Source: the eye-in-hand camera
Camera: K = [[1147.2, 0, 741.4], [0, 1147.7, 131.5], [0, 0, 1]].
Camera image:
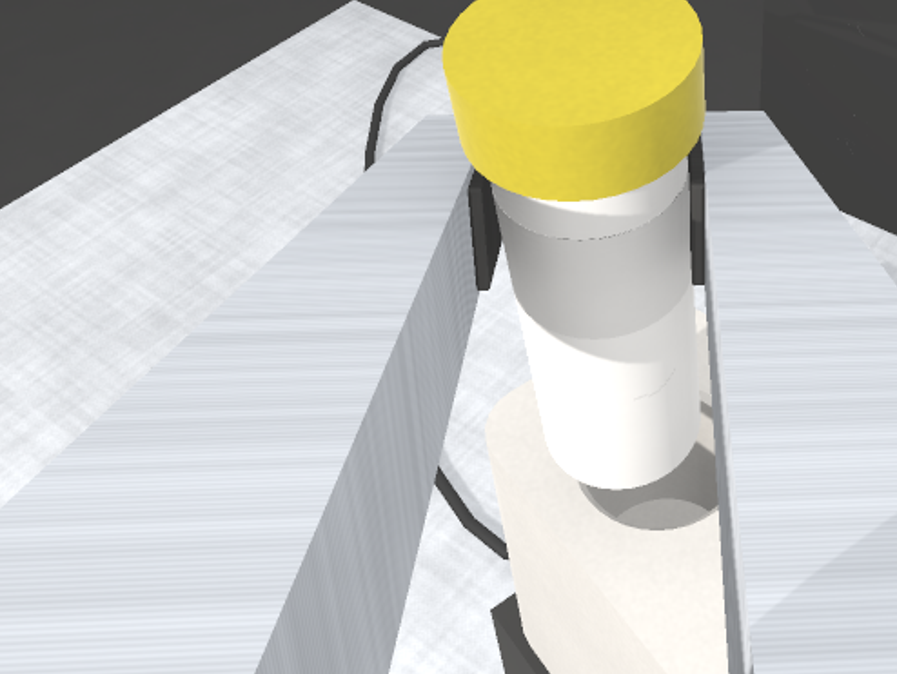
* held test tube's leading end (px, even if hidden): (623, 424)
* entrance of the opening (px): (660, 452)
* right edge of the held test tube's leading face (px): (692, 417)
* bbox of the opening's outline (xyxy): [581, 388, 739, 523]
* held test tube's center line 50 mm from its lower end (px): (583, 117)
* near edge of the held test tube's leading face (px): (626, 486)
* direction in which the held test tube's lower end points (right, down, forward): [0.01, 0.74, 0.67]
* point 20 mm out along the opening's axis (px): (656, 350)
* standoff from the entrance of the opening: 8 mm
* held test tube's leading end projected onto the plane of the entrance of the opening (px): (626, 465)
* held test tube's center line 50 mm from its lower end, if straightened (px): (600, 101)

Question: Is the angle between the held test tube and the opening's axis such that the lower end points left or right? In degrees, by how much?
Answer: right, 2°

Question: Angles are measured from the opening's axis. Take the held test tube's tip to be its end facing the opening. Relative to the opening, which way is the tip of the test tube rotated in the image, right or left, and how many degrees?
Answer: Right, 2 degrees

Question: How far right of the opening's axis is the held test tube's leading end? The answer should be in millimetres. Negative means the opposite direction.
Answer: -4

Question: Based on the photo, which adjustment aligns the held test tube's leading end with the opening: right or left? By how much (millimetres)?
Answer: right, 4 mm

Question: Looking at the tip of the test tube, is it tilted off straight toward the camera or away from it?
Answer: Away

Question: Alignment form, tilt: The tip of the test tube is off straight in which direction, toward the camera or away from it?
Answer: The tip is off straight by 3° away from the camera.

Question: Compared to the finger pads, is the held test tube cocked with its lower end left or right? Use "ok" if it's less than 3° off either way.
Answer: ok

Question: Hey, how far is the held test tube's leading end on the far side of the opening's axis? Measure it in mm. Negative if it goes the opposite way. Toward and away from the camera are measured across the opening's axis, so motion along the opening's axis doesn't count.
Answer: -1

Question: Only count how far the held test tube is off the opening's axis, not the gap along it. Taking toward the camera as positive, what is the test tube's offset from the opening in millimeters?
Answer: 1 mm
